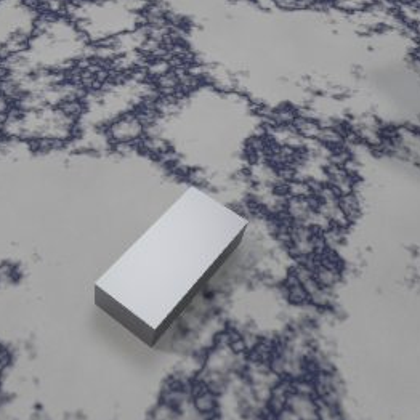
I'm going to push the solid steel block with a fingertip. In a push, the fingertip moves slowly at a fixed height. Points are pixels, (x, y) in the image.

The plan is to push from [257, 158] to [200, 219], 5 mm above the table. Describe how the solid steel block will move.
It slides along with almost no turn.
